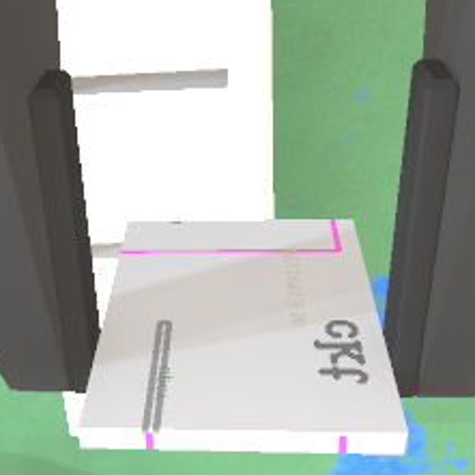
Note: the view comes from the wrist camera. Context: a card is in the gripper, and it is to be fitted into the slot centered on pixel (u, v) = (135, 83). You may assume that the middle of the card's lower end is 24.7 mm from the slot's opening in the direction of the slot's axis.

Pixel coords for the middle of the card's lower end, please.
[238, 227]
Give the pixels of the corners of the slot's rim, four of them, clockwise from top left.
[43, 78], [227, 69], [228, 88], [46, 97]
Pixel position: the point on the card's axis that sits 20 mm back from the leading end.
[239, 341]
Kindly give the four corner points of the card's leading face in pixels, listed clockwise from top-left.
[127, 220], [352, 218], [351, 235], [129, 236]
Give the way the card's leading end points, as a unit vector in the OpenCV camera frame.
[0.08, -0.51, 0.85]
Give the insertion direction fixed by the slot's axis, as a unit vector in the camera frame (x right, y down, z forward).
[0.09, -0.48, 0.87]
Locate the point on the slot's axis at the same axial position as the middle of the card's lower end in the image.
[107, 154]
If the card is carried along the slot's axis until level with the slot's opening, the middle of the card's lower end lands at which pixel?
[239, 143]
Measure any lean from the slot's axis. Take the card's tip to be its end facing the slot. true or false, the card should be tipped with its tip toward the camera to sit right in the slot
false
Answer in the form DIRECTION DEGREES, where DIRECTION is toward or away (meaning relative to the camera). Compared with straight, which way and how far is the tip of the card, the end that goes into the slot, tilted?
toward 2
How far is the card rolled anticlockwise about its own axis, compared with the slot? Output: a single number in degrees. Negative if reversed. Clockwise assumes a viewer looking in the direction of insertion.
-2
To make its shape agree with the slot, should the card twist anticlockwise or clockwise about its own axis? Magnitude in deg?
2° anticlockwise
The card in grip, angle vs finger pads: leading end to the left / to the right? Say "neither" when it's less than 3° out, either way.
neither
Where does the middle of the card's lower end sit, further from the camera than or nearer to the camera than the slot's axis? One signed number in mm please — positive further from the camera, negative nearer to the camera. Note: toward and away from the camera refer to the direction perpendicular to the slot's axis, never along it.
5.8
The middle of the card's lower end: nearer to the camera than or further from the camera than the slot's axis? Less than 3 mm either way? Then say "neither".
Further
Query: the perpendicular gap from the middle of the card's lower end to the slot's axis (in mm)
16.1
